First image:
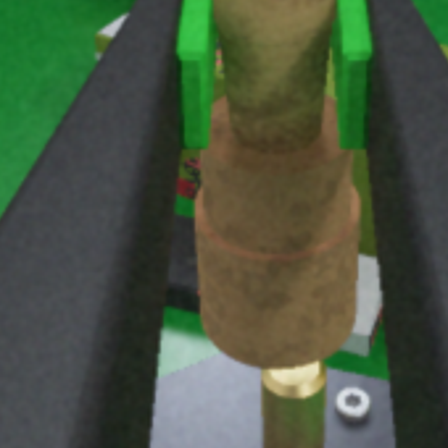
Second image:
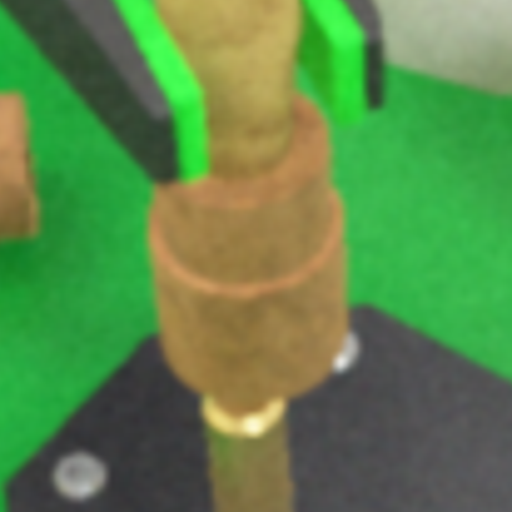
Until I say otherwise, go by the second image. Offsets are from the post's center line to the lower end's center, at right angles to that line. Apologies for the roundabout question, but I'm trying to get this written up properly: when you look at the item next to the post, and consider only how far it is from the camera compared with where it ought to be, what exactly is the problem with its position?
It's too far from the camera
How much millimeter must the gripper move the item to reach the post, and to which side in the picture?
2 mm to the left
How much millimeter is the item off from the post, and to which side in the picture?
2 mm to the right
